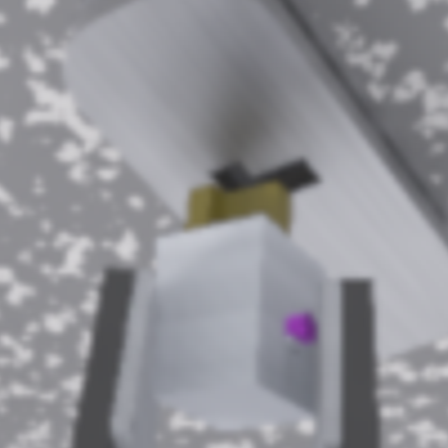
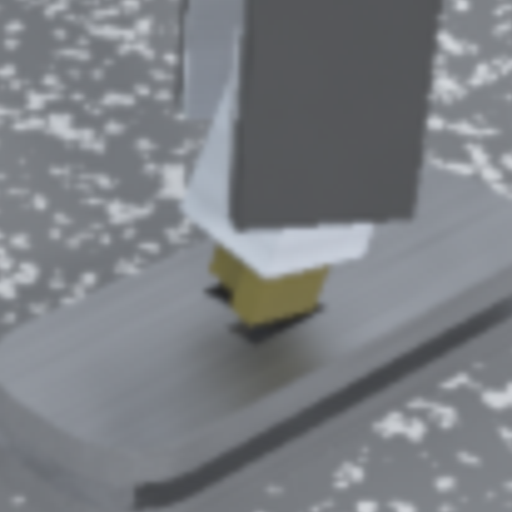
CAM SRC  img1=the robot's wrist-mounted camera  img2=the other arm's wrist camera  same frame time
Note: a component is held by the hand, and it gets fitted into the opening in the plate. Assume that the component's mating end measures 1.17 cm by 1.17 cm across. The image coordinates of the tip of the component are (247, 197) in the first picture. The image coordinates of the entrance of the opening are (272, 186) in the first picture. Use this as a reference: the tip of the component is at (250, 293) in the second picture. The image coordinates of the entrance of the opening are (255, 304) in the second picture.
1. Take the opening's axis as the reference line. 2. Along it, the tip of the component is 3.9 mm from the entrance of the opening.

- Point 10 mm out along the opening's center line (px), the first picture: (271, 239)
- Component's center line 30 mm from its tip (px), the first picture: (236, 405)
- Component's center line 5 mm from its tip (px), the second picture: (262, 259)
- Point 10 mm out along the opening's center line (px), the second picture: (259, 236)
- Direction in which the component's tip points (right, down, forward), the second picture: [-0.29, 0.85, 0.44]
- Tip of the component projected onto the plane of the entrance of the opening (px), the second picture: (248, 319)
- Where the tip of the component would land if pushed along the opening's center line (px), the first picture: (248, 177)
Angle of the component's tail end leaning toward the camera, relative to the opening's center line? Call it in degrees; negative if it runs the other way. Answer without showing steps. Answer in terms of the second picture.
-3
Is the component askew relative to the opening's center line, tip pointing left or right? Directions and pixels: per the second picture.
Left
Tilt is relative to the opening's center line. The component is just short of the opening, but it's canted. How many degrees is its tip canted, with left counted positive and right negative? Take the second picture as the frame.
+14°
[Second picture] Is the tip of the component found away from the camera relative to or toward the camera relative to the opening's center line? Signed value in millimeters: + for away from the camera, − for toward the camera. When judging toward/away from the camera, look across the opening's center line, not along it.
-3.7
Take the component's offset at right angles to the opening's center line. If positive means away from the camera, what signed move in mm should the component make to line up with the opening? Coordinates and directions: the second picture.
+3.7 mm
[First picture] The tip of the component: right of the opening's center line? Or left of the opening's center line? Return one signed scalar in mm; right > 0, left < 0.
-3.4
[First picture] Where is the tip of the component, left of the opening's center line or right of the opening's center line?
Left
